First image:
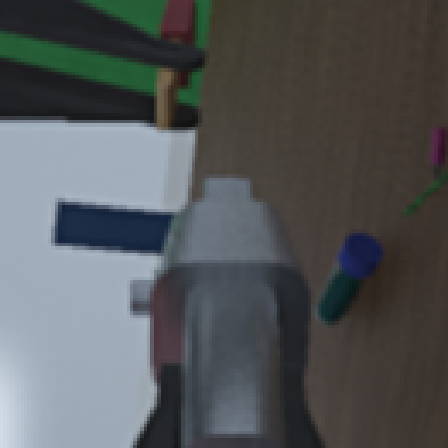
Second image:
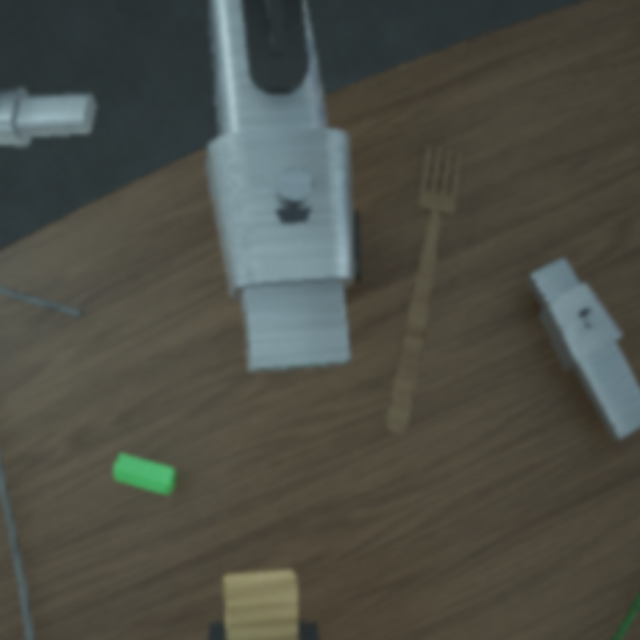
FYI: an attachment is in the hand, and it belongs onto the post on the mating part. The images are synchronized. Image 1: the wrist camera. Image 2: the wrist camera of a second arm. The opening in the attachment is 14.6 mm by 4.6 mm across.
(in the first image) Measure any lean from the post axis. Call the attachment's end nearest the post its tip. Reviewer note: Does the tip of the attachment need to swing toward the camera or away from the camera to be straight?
The tip needs to swing 2° toward the camera.

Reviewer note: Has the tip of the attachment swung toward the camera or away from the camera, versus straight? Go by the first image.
The tip has swung 2° away from the camera.

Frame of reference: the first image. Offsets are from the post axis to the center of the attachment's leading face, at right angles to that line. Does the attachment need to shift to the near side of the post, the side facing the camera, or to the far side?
near

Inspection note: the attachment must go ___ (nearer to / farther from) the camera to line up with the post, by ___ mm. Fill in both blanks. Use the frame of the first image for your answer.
Nearer to, 10.0 mm
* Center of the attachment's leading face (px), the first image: (227, 220)
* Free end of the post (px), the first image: (163, 108)
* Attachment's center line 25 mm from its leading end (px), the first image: (228, 275)
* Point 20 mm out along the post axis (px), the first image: (157, 138)
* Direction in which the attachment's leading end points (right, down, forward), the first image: [0.07, -0.33, 0.94]
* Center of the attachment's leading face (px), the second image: (298, 367)
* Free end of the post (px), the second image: (259, 572)
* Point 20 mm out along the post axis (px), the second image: (255, 467)
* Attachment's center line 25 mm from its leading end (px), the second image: (287, 251)
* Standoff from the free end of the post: 38.9 mm
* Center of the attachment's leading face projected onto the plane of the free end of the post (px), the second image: (306, 551)
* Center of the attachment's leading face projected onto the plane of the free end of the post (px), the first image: (228, 150)
